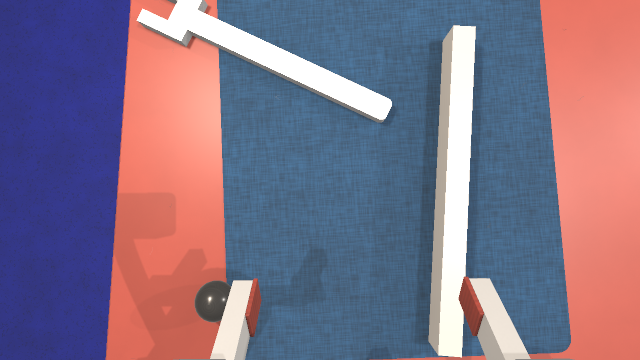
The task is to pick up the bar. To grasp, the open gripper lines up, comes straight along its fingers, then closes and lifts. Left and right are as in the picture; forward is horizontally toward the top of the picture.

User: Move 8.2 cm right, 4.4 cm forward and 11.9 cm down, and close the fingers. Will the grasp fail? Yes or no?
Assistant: No

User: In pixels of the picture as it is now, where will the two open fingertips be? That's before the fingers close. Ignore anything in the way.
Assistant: (403, 190) and (514, 188)

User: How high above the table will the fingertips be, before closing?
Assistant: 2.2 cm
